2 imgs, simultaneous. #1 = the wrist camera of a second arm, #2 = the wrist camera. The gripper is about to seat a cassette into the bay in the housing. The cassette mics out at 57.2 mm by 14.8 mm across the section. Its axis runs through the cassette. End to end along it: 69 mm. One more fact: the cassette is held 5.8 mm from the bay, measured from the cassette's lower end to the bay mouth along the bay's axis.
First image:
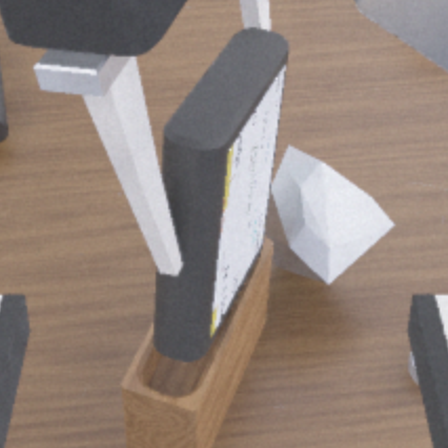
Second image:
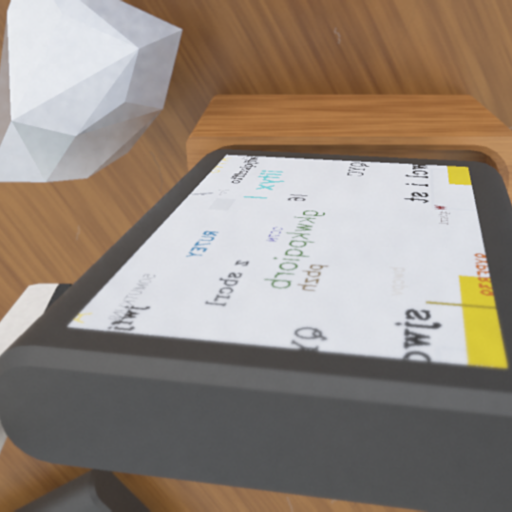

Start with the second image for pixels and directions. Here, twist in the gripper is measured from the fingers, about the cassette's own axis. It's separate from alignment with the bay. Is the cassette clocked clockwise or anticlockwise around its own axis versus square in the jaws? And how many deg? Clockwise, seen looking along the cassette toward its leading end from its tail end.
0 degrees

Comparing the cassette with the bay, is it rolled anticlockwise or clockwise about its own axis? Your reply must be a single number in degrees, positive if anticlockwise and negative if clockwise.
0

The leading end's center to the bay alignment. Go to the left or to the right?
Right

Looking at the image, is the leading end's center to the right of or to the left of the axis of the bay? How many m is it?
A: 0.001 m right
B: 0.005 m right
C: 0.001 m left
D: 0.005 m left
C

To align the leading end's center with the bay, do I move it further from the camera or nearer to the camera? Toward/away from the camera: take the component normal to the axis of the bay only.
Further

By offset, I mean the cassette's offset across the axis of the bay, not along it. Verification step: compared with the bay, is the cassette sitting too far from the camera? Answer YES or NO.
NO

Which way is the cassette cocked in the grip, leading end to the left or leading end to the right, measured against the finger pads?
Right

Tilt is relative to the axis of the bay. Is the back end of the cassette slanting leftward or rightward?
It slants leftward.

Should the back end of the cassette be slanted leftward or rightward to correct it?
It should be slanted rightward.
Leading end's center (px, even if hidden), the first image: [210, 294]
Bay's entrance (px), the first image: [201, 309]
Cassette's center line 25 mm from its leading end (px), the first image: [217, 223]
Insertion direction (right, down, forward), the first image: [-0.02, 0.65, 0.76]
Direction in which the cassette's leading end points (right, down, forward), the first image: [-0.07, 0.76, 0.64]
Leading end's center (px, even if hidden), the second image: [345, 191]
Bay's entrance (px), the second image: [352, 190]
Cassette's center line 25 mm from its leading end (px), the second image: [328, 247]
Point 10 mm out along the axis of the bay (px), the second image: [356, 209]
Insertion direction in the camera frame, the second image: [0.00, -0.43, 0.90]
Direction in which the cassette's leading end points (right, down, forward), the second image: [0.17, -0.43, 0.89]
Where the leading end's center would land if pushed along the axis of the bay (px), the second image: [344, 181]
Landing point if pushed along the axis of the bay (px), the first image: [210, 306]
